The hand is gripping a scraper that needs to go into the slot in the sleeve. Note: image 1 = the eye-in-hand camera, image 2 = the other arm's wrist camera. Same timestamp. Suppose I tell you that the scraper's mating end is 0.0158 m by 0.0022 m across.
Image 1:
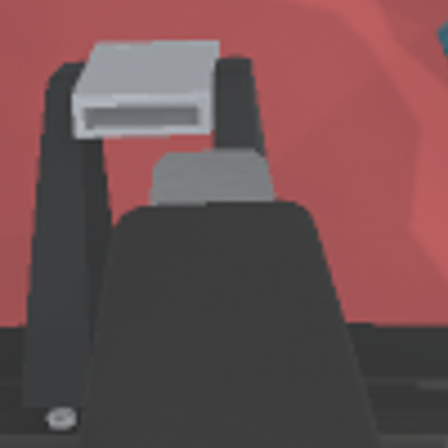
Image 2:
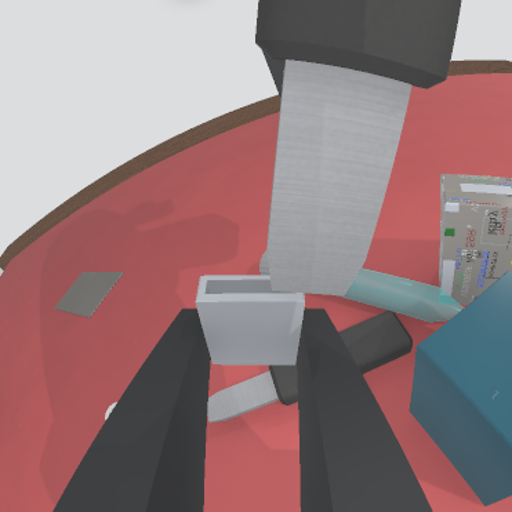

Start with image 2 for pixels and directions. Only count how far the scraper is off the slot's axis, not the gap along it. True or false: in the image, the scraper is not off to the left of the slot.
True
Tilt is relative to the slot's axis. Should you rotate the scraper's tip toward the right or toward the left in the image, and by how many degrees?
Toward the right, 4°
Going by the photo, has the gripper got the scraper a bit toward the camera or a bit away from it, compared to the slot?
A bit toward the camera, 4.2 mm.
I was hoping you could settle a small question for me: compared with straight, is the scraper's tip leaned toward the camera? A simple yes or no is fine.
Yes
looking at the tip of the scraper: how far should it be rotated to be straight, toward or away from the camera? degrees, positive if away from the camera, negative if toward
+9°
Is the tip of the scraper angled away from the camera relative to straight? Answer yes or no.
no
